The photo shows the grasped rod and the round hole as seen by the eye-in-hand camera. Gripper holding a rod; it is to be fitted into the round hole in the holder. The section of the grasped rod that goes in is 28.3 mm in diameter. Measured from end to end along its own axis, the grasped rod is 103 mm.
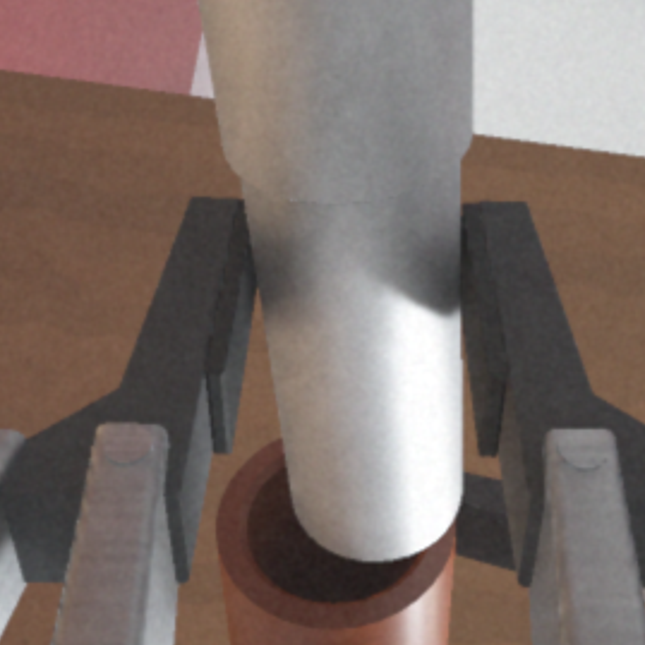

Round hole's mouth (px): [336, 516]
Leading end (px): [376, 484]
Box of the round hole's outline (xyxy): [246, 446, 425, 597]
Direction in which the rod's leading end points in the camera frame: [0.06, 0.83, 0.56]
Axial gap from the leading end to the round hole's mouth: 8 mm
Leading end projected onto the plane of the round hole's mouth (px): [376, 516]
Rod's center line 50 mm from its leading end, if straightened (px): [377, 244]
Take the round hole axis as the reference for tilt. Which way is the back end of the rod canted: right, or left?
It's canted left.
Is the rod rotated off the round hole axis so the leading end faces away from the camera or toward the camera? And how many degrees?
Away, 1.9°
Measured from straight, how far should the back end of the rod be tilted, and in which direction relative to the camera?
1.9°, away from the camera
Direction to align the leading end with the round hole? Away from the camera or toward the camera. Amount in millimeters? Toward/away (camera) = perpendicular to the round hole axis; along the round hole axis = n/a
0 mm
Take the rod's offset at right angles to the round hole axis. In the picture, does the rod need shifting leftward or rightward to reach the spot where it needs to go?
It needs shifting leftward.
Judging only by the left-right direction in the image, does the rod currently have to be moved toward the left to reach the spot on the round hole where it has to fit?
Yes
